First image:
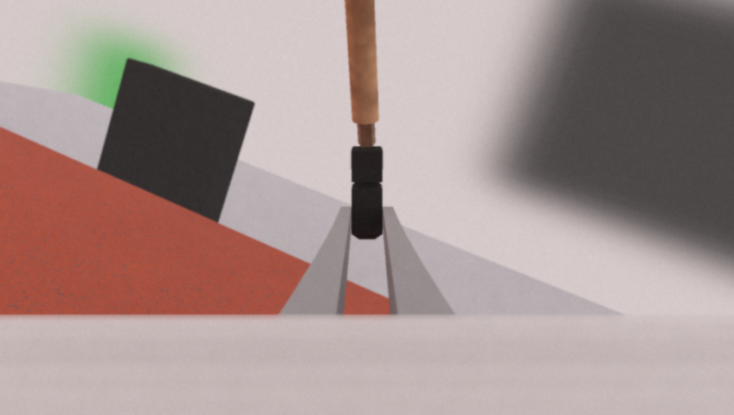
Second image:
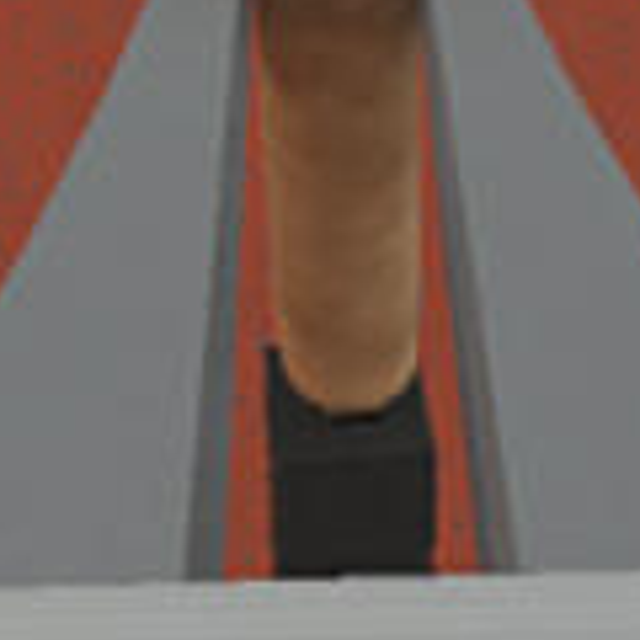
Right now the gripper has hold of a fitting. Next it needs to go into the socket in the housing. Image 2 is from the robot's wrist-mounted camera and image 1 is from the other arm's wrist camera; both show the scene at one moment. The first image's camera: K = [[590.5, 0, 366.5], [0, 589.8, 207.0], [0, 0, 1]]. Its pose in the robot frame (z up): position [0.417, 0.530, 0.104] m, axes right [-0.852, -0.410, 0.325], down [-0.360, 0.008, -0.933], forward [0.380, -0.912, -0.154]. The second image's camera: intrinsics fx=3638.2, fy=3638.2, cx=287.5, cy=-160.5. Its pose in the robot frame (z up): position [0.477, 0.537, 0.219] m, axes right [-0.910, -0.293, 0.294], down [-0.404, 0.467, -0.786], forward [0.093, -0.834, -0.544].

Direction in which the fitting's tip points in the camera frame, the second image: [0.03, 0.53, 0.85]

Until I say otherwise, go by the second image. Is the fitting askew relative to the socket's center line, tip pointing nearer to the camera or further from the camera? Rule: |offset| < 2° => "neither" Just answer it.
Further
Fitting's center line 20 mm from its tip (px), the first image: [363, 68]
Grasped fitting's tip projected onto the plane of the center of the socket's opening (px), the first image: [366, 147]

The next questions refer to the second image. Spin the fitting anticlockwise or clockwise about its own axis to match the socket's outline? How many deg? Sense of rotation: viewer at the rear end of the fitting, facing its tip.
0°
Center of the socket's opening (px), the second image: [348, 392]
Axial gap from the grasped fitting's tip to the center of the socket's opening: 0.7 mm
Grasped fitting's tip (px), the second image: [347, 381]
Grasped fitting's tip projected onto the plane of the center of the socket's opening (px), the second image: [347, 391]
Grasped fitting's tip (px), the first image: [366, 144]
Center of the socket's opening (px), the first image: [367, 147]
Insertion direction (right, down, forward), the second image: [0.02, 0.77, 0.64]
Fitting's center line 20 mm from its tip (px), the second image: [341, 210]

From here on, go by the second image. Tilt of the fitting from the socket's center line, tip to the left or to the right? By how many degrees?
0°
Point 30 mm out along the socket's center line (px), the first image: [367, 26]

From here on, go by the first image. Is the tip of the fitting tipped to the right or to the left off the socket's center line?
Right

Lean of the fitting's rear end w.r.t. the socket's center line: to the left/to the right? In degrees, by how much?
3° left
